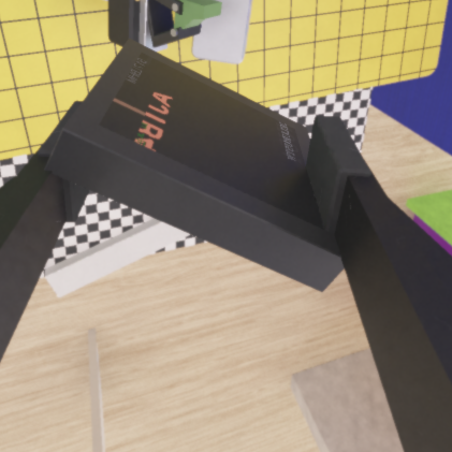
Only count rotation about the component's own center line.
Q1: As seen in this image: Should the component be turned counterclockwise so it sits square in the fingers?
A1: Yes

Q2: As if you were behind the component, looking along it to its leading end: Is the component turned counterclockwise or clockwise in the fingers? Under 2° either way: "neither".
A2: Clockwise
